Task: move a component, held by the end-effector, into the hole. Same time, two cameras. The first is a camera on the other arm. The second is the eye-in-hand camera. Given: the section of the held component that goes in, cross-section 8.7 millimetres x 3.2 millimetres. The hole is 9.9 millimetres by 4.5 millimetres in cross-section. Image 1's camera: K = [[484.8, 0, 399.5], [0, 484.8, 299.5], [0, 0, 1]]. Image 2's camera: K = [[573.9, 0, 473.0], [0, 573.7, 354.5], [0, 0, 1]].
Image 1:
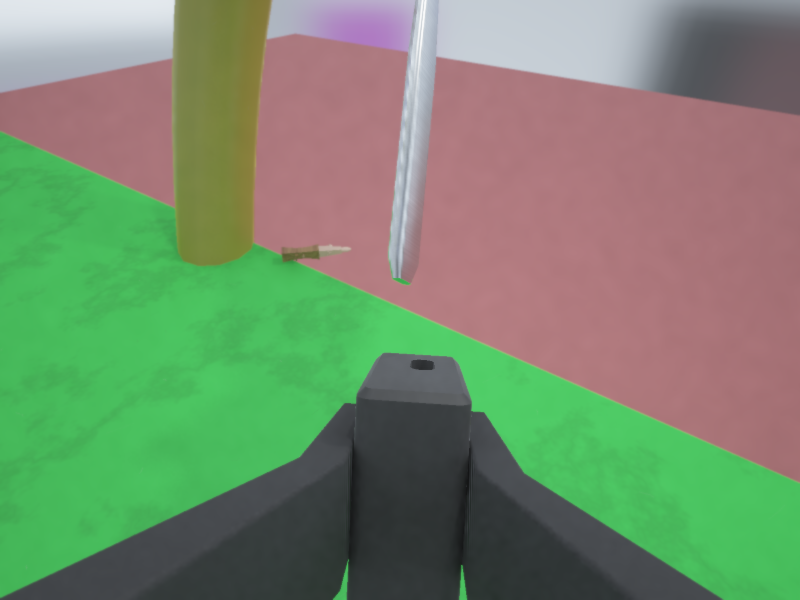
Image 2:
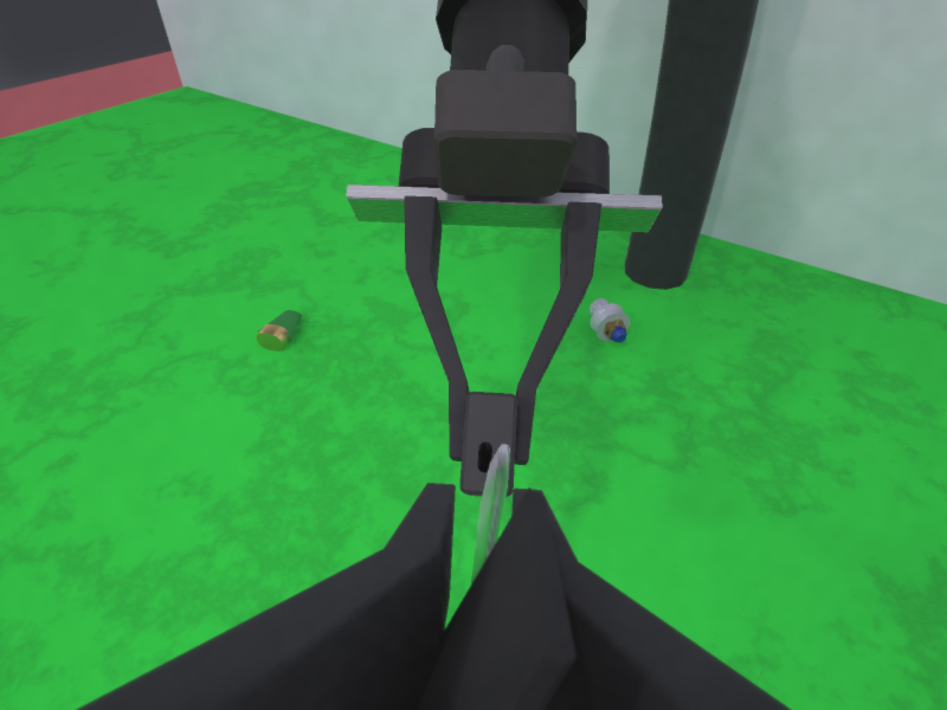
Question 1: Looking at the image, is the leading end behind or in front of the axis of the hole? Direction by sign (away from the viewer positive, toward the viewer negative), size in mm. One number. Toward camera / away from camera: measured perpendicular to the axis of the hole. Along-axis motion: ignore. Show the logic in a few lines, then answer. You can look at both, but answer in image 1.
Leading end at (401, 281), hole at (422, 364)
Gap along the axis ≈ 15.4 mm
Pushed straight in, it lands at (397, 362)
Its miss has a component of 0.3 px away from the viewer
Scale that way ≈ 1.03 px/mm
Offset = 0.3 / 1.03 = 0.3 mm
So: 0.3

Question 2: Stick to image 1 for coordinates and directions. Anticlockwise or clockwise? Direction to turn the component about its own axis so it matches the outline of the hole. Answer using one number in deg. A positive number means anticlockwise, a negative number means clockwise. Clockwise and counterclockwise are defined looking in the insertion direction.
27

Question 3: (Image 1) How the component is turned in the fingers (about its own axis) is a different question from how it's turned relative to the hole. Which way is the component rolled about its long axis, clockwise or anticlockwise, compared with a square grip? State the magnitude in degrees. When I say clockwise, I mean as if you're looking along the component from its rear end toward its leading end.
Clockwise, 27°

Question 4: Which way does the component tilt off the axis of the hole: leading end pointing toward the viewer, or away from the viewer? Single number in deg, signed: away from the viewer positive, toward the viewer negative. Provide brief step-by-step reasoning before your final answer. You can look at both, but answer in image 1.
If it were straight, the component would be seen about 88° from end-on
It's seen about 104° from end-on
Its rear end leans 104 - 88 = 16° away from the viewer, so its leading end points toward the viewer
So: -16

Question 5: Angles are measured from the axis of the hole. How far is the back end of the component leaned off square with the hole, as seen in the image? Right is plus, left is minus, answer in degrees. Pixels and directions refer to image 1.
2°

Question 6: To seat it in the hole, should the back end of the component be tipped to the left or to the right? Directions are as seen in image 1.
left
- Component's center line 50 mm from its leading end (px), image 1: (423, 48)
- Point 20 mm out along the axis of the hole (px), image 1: (428, 258)
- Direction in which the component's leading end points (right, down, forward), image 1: [-0.09, 0.98, -0.20]
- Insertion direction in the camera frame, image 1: [-0.05, 1.00, 0.06]
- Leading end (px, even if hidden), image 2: (500, 454)
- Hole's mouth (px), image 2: (485, 457)
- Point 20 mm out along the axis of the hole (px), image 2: (484, 451)
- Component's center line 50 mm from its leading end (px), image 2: (493, 498)
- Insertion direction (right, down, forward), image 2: [0.03, 0.25, 0.97]
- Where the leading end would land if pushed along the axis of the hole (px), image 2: (499, 458)

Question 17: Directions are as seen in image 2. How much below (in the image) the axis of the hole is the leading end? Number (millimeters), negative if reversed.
0.5

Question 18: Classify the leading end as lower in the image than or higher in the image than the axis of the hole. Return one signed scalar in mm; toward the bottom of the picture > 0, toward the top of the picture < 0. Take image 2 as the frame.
0.5

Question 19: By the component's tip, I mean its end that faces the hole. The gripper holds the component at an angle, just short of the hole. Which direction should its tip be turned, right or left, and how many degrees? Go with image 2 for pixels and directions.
Left, 2 degrees
